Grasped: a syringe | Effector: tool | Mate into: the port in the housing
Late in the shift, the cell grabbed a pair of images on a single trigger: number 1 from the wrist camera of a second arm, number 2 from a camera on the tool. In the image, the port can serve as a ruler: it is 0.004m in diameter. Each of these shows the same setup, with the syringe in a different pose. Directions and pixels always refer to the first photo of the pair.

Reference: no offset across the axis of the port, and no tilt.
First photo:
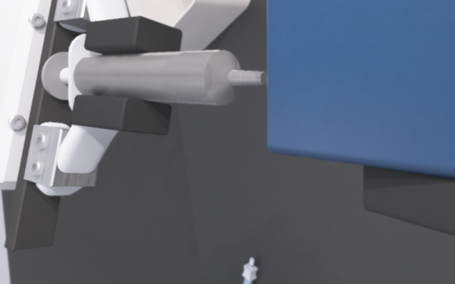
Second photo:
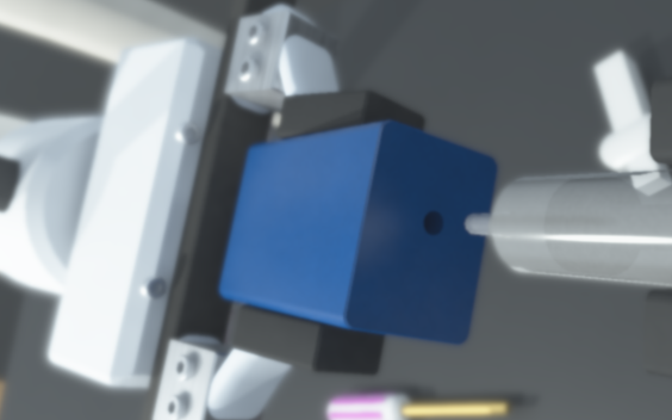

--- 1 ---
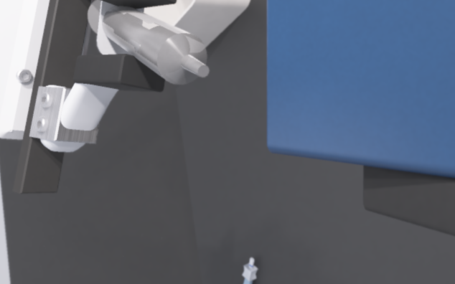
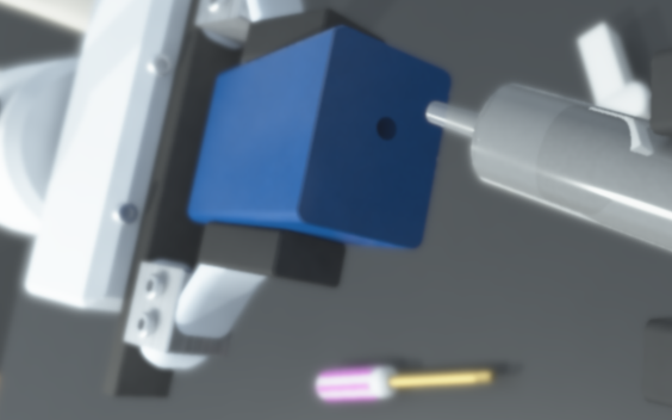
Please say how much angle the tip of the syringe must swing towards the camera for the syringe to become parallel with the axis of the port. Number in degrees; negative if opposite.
-19
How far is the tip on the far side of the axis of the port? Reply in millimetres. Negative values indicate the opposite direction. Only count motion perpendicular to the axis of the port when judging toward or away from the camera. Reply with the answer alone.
-6.5
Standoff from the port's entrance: 22.7 mm

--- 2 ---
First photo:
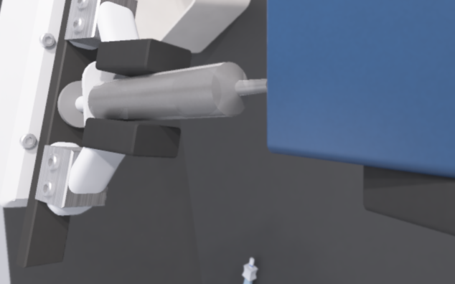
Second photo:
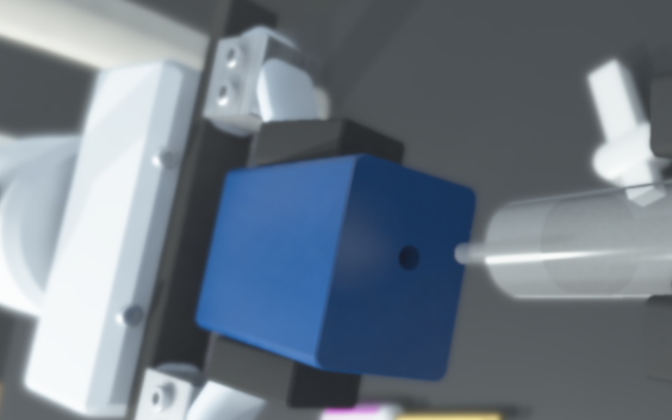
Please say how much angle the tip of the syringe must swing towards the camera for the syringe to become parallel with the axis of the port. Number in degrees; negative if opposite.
-2
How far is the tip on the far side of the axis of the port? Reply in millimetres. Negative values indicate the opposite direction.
2.4
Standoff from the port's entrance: 10.3 mm

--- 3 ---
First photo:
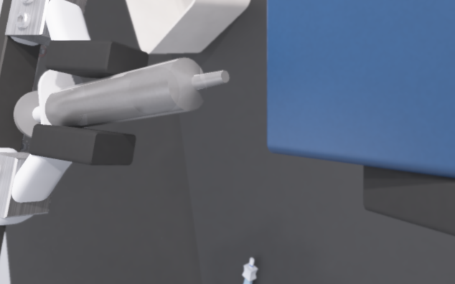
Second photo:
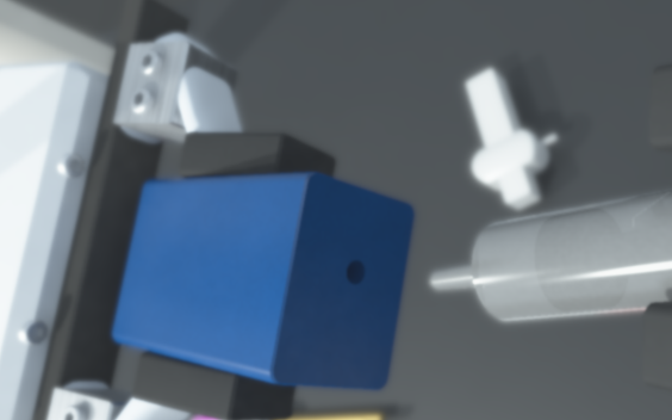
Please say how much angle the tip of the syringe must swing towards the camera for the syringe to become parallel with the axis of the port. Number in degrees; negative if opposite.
2
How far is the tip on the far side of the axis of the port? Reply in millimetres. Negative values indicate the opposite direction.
-2.1
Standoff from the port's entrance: 20.0 mm
